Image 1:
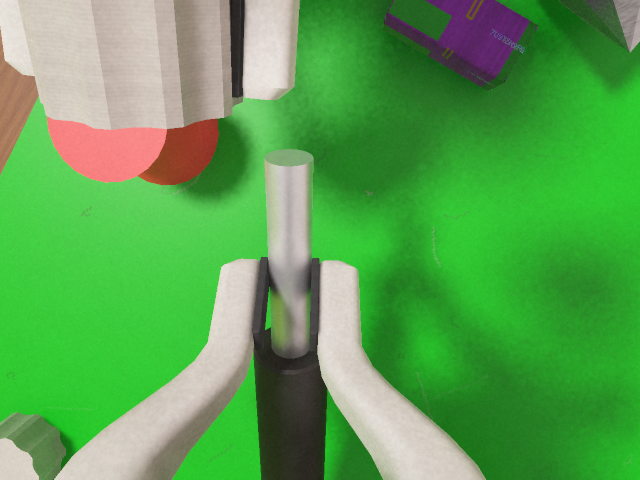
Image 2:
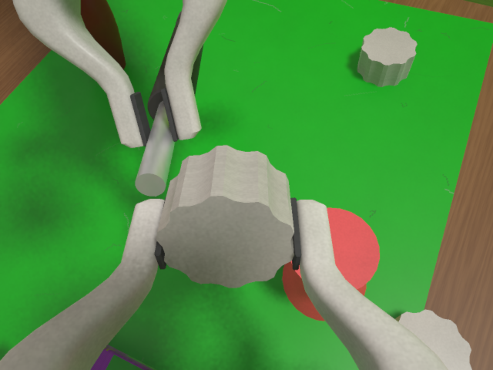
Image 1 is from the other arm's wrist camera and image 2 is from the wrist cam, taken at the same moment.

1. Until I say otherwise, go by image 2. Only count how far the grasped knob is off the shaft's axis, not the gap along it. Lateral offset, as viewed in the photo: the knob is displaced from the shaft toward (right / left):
Right
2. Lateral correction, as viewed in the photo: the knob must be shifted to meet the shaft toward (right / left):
Left
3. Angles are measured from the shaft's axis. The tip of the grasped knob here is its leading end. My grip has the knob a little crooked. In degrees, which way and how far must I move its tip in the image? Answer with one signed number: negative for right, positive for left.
2°
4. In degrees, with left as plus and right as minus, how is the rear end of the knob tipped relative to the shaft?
+2°
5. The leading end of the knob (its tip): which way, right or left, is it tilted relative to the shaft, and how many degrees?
Right, 2°
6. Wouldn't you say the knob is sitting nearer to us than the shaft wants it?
Yes
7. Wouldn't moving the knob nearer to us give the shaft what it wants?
No
